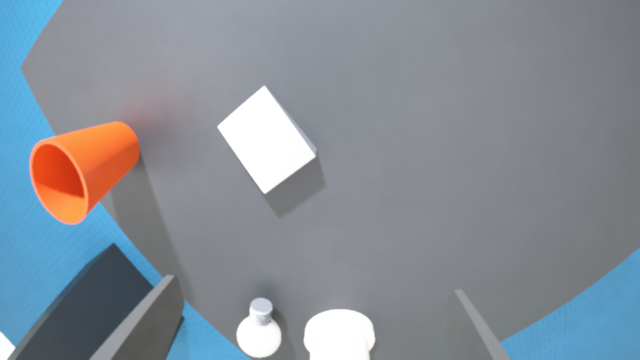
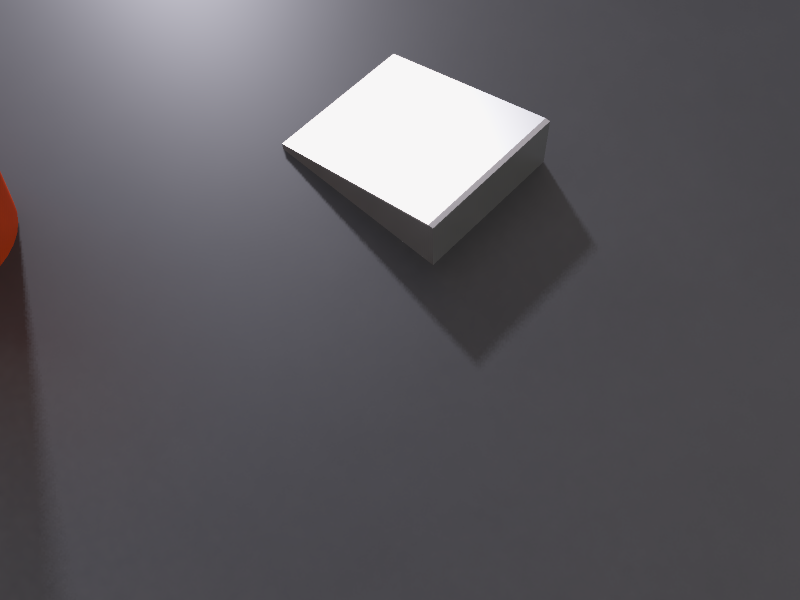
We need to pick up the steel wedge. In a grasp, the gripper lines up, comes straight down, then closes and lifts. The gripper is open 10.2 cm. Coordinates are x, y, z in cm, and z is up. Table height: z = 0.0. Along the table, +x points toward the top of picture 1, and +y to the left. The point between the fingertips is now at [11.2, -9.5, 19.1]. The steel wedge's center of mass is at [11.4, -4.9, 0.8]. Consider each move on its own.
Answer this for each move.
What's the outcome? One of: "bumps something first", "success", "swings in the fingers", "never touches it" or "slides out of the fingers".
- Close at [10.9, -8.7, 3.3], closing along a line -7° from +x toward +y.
never touches it
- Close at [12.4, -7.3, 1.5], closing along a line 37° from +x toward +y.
slides out of the fingers
